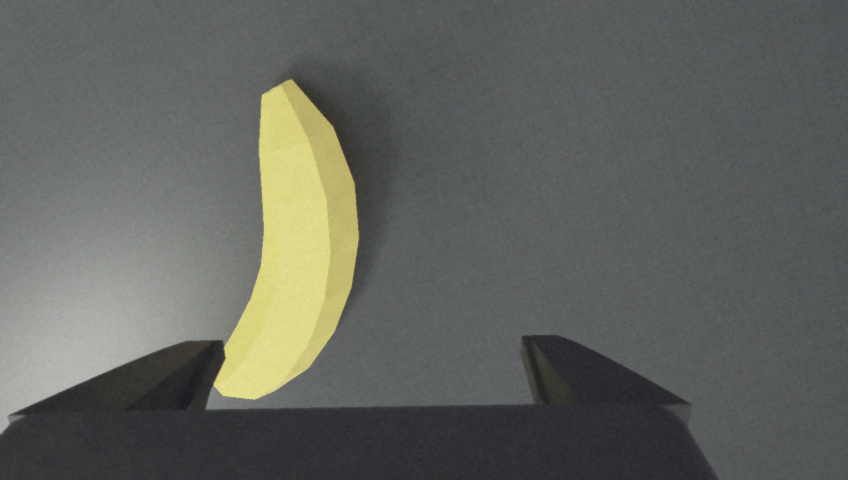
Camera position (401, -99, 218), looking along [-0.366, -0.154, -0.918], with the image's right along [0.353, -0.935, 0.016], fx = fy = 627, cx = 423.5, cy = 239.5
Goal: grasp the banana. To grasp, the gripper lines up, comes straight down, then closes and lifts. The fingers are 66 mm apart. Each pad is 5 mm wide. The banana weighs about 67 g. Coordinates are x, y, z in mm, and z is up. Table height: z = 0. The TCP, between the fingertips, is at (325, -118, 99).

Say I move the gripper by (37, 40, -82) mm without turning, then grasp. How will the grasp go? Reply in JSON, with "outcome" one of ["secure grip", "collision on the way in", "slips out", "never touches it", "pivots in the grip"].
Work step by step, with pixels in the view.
Open fingertips: (200, 70) and (412, 68)
Their height above the table: 17 mm
Way in: clear.
Between the pads: nothing. They close 12 mm to the side of it.
Answer: {"outcome": "never touches it"}

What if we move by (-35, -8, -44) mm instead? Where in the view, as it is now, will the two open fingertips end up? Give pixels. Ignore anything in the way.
(263, 368) and (475, 365)

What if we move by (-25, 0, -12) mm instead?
(215, 400) and (472, 396)
